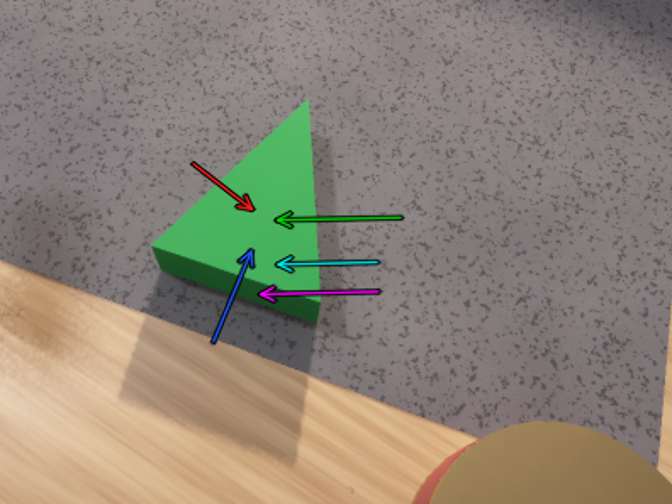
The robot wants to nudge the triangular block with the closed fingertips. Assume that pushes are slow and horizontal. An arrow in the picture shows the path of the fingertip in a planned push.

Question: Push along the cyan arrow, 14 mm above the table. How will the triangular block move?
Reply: It slides, and turns clockwise by about 30° (seen from above).
